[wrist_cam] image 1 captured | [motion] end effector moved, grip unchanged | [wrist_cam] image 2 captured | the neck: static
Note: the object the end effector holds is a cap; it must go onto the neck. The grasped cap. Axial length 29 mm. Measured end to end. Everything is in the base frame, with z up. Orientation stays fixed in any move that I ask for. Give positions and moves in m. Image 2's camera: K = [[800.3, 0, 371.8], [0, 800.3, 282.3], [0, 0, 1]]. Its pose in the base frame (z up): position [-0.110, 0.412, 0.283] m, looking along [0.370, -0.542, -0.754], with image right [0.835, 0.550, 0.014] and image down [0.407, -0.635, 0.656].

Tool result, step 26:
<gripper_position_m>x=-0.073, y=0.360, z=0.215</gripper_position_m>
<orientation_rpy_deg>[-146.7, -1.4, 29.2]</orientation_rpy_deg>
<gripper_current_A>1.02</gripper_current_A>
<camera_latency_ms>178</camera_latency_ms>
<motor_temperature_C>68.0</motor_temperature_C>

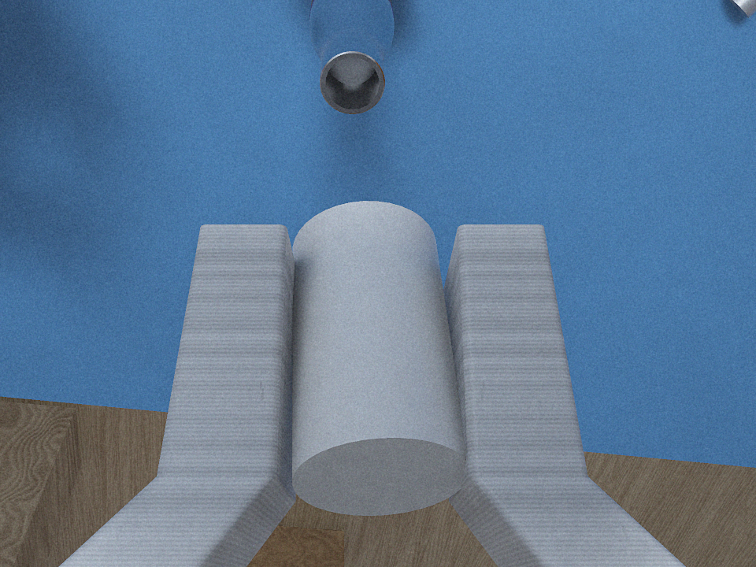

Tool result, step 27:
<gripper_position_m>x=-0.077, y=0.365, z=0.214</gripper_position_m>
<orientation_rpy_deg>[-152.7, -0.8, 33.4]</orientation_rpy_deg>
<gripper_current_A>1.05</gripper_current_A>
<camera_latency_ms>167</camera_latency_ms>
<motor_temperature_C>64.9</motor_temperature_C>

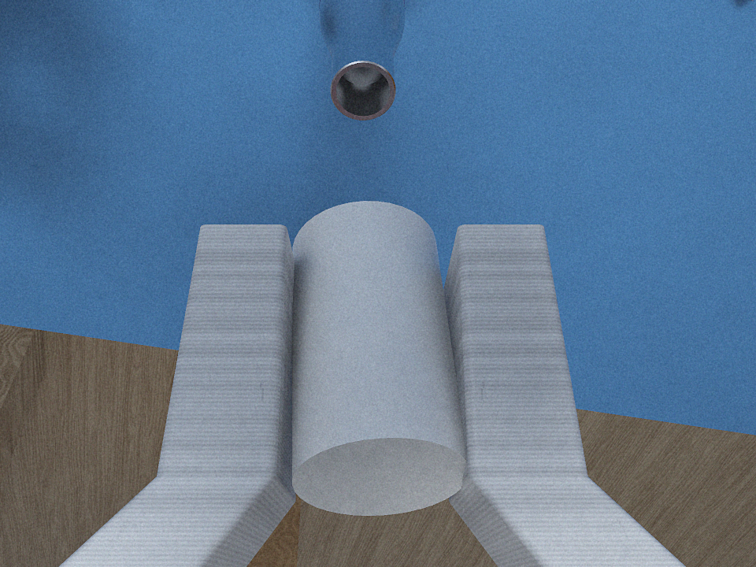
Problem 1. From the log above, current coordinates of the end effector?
x=-0.077, y=0.365, z=0.214
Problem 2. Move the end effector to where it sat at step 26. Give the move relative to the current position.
x=0.004, y=-0.005, z=0.001
